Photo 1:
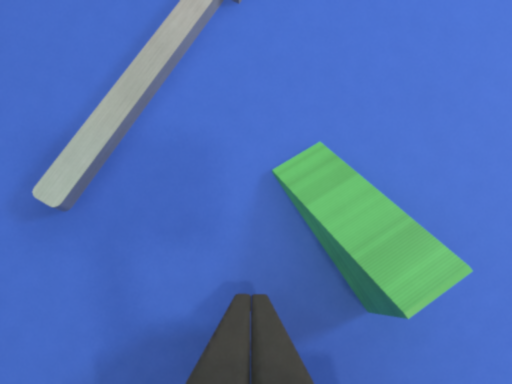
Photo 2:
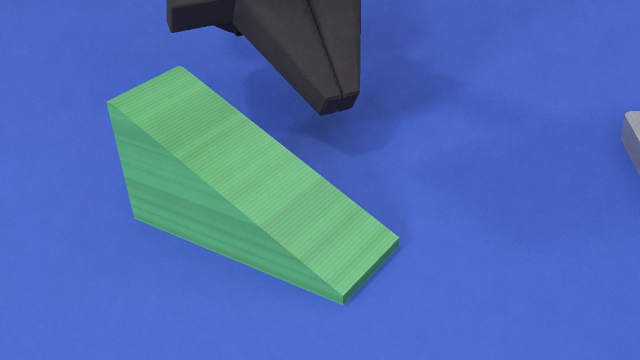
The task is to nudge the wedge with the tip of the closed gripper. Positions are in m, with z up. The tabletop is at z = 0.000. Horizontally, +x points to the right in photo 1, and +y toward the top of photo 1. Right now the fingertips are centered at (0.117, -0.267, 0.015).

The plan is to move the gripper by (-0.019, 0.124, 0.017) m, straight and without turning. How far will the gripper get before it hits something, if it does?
All the way

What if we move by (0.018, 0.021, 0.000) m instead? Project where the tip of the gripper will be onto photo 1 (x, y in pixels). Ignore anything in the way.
(296, 248)

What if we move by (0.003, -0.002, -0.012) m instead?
(257, 308)

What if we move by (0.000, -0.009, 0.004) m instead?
(251, 328)

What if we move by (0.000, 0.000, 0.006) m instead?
(251, 303)
